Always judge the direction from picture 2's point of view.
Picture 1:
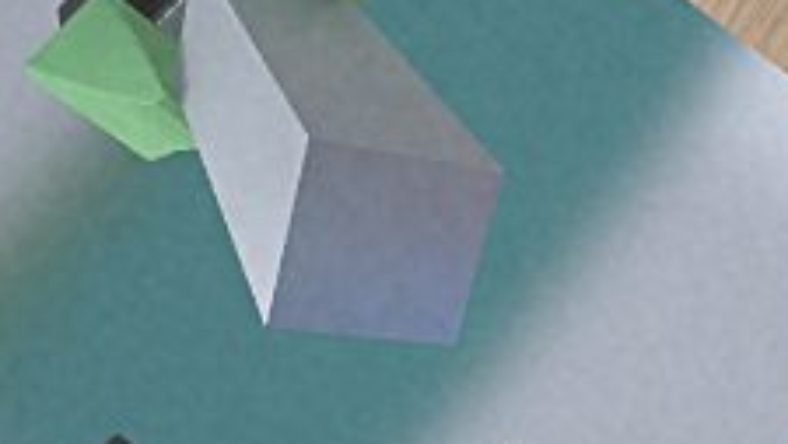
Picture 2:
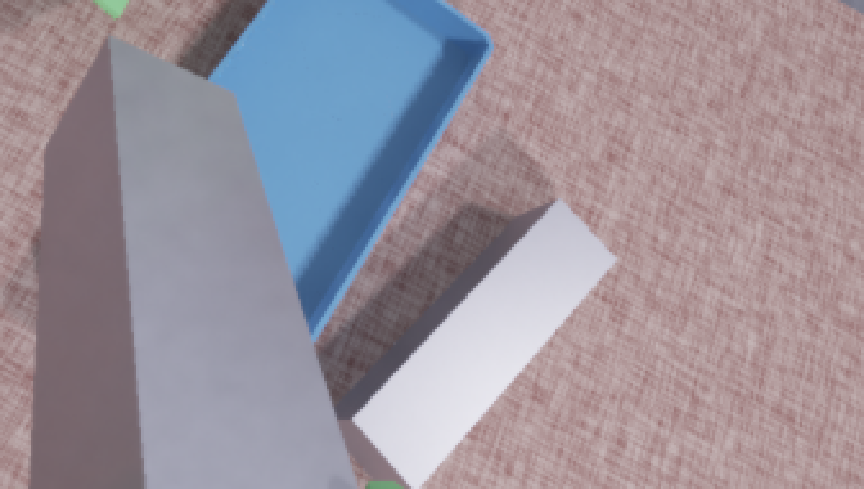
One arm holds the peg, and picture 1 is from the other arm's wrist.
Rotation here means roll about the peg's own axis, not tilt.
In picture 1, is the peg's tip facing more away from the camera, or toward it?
toward

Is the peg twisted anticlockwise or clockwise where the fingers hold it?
clockwise

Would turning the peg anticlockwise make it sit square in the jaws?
yes
